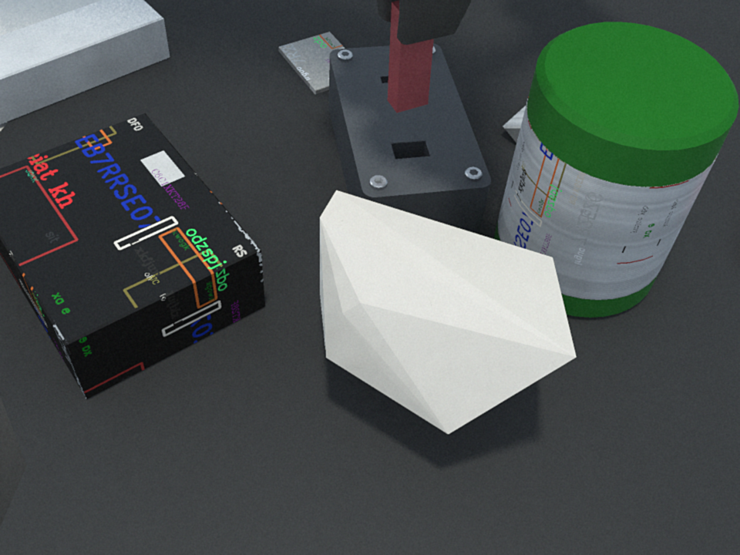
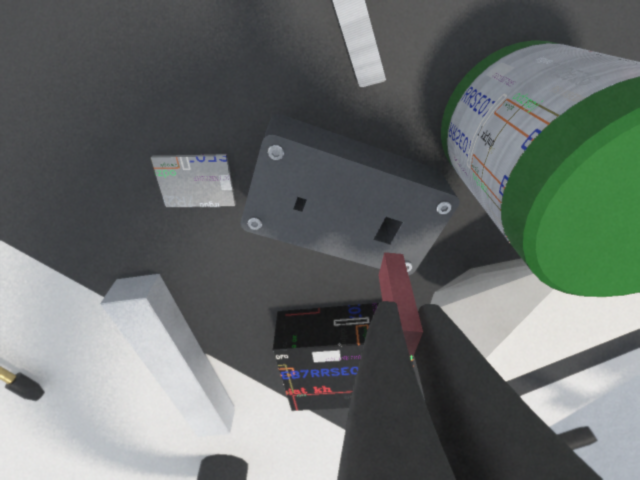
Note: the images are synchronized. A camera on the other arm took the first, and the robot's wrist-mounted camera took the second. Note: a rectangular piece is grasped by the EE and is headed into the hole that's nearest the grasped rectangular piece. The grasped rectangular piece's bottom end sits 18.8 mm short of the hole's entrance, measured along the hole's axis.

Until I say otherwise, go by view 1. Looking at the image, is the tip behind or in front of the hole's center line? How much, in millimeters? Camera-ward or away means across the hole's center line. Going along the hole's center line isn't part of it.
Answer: 0.5 mm behind

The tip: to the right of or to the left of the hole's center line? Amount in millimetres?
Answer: 2.6 mm left

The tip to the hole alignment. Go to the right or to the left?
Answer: Right

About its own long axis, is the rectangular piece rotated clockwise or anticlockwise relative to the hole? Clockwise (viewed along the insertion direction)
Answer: Anticlockwise

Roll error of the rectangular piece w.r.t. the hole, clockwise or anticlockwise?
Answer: Anticlockwise

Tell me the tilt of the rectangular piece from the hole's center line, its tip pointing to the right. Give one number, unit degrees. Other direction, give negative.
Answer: +2.0
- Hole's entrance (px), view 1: (410, 149)
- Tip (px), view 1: (407, 102)
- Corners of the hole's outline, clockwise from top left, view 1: (391, 143), (425, 140), (430, 155), (395, 158)
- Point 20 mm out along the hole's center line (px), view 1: (416, 101)
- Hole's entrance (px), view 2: (388, 231)
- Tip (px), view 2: (390, 264)
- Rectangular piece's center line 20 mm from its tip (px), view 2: (398, 305)
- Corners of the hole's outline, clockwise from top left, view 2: (385, 216), (403, 222), (390, 244), (373, 239)
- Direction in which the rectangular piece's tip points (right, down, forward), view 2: [0.04, -0.59, 0.81]
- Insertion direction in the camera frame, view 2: [0.01, -0.58, 0.82]
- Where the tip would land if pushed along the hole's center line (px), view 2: (382, 235)
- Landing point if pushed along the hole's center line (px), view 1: (402, 147)
